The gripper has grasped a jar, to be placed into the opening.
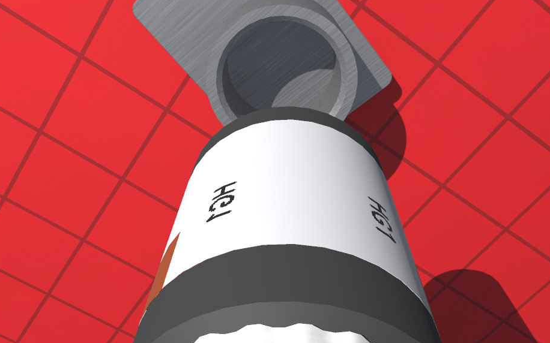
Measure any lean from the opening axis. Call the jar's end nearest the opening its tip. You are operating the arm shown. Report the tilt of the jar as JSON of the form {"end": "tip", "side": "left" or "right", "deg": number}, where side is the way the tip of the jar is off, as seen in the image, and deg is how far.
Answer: {"end": "tip", "side": "right", "deg": 2}
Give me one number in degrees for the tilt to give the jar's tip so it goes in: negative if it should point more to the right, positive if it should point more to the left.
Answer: +2°
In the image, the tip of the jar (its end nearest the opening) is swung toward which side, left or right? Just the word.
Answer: right
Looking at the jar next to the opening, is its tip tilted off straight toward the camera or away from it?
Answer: Its tip is tilted off toward the camera.
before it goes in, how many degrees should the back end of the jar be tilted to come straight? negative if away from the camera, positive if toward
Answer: +2°
